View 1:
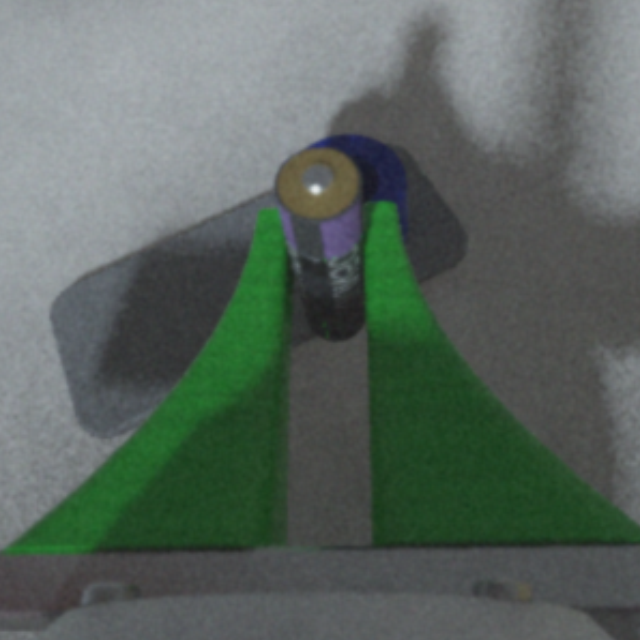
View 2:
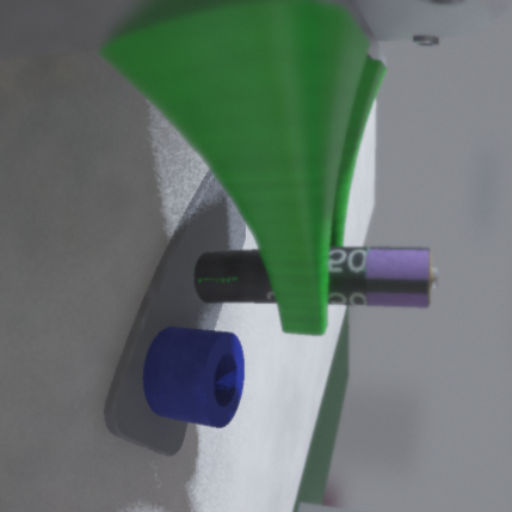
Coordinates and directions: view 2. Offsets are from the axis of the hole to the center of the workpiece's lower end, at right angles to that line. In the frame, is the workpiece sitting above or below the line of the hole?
Above

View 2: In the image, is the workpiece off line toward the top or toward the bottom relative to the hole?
Toward the top

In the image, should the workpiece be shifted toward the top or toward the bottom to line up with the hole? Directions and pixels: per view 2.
Toward the bottom

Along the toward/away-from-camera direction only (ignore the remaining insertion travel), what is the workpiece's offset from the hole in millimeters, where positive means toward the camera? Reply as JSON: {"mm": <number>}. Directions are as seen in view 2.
{"mm": 15.5}

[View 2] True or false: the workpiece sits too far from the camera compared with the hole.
False

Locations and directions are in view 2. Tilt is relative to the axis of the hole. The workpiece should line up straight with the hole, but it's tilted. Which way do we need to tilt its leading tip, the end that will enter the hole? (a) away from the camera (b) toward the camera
b

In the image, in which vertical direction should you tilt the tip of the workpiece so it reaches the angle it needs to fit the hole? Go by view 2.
Up

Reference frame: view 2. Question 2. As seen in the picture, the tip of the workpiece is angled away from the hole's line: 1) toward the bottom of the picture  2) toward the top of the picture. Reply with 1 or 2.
1
